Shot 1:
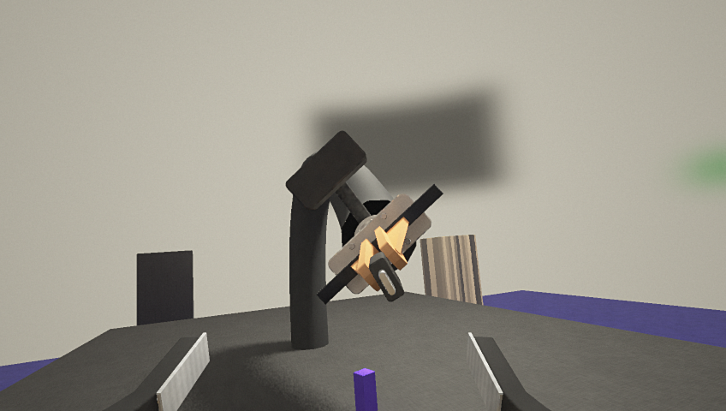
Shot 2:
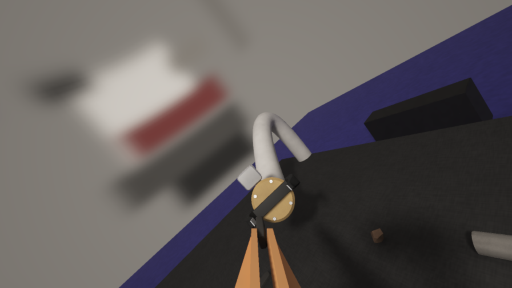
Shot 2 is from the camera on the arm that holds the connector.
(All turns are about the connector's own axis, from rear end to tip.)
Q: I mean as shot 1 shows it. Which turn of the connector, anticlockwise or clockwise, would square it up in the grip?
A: anticlockwise
